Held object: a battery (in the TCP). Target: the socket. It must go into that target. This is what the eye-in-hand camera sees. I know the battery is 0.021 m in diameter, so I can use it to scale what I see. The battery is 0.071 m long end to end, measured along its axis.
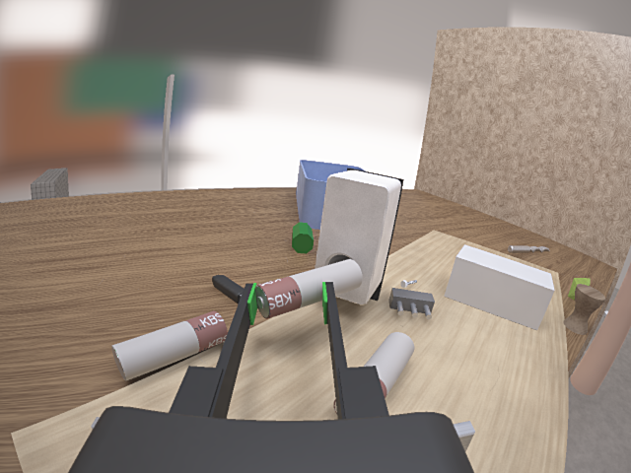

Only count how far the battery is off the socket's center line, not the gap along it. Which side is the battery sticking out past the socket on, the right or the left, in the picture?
right

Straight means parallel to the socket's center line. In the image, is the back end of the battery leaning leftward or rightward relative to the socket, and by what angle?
Leftward, 30°

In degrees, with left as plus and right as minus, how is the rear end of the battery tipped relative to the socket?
+30°
